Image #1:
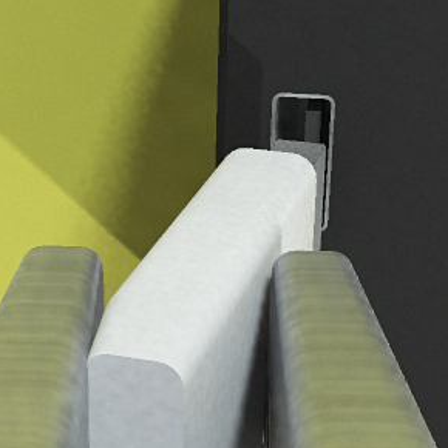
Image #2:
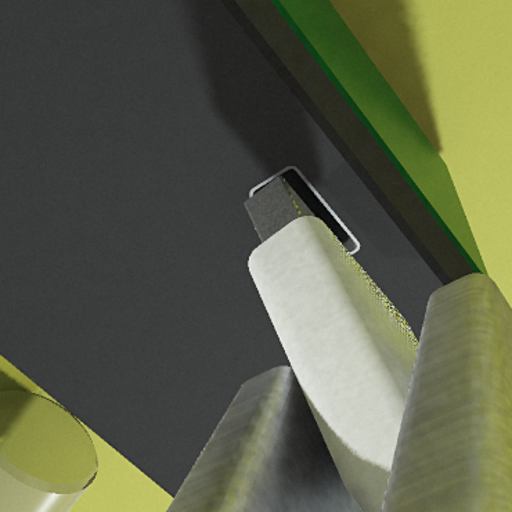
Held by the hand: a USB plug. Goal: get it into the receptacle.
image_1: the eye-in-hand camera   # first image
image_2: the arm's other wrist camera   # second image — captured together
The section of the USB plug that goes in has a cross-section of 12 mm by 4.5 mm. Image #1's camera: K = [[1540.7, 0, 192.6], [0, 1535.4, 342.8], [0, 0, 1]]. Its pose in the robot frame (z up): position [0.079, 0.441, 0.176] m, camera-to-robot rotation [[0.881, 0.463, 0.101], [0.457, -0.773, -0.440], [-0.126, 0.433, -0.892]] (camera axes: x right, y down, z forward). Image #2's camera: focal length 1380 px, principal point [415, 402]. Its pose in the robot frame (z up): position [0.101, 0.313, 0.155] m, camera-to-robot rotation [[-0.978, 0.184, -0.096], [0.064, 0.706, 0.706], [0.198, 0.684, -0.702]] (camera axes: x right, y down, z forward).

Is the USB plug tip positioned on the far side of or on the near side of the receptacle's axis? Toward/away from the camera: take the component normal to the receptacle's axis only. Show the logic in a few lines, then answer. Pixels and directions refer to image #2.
Image #2: leading end at [295, 228], receptacle at [306, 220]
Image #1: leading end at [298, 204], receptacle at [300, 163]
Let g be the gap along the axis, d the offset away from image #2's camera, and s the offset to the right in image #2
s ≈ -1.2 mm
In image #2 it looks 0.5 mm out along the axis: 0.6 g + 0.8 d + 0.01 s = 0.5
In image #1 it looks 3.6 mm out along the axis: 0.33 g - 0.91 d - 0.25 s = 3.6
Solving: g = 3.8 mm, d = -2.2 mm
So: Near side

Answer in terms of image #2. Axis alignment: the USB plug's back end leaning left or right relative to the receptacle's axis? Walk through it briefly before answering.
Leading end at [295, 228]
30 mm back along its center line: [391, 415]
If it were straight, that would be at [346, 445]
The difference has a component of 50.9 px right
At about 12.24 px/mm, that's 50.9 / 12.24 = 4.2 mm
Its back end leans asin(4.2 / 30) = 8° that way, so its leading end points left
So: Right

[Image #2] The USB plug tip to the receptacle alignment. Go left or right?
Right

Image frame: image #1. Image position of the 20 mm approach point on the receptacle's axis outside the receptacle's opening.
[284, 246]

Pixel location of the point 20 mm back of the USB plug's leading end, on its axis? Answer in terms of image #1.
[242, 292]

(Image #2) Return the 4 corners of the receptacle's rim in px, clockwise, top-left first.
[250, 192], [292, 166], [358, 247], [319, 271]

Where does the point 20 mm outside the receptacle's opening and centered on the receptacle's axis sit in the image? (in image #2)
[337, 351]

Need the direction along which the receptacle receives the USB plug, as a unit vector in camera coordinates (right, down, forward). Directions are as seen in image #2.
[-0.20, -0.68, 0.70]

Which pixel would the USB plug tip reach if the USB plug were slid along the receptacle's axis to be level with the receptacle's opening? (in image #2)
[290, 205]

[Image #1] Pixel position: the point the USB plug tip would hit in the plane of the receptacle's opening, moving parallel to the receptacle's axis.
[301, 190]
